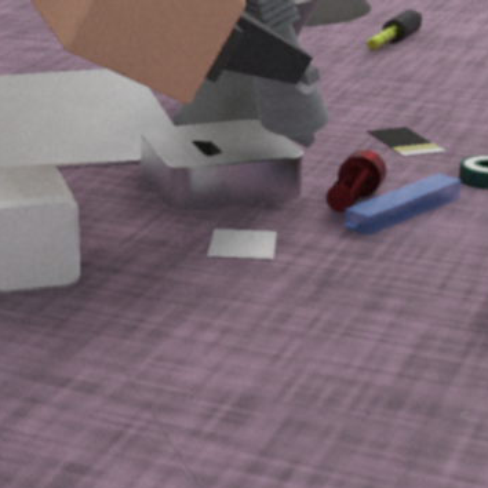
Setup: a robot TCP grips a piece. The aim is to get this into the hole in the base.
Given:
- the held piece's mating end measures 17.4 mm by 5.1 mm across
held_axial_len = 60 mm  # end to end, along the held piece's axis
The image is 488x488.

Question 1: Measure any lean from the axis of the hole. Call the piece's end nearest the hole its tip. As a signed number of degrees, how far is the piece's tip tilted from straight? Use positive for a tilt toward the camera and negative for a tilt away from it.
-14°
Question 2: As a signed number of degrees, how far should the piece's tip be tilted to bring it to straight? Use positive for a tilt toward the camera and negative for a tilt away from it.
+14°
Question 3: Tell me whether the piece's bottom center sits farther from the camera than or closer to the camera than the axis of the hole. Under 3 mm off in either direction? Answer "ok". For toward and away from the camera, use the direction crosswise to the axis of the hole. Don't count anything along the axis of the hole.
closer
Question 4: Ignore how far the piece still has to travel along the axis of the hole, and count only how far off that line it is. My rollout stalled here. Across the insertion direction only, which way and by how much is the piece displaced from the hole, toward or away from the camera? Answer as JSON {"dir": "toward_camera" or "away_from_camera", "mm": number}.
{"dir": "toward_camera", "mm": 8.6}
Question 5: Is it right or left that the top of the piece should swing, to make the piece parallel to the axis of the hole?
right
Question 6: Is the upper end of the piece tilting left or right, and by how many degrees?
Left, 16 degrees
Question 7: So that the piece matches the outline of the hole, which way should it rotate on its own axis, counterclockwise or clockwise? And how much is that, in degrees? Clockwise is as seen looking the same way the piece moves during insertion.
13 degrees clockwise
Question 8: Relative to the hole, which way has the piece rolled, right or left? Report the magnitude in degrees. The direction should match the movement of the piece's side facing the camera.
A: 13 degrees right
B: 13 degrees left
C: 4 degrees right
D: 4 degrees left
A
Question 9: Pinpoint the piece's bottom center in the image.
(299, 138)
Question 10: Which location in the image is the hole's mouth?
(207, 147)
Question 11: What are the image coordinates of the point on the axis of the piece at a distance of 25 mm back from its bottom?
(282, 77)
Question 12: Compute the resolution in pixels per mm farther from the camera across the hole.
0.8
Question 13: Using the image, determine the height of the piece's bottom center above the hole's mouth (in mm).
6.5
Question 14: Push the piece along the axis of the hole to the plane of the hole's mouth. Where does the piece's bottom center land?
(299, 156)
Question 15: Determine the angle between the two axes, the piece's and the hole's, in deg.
21
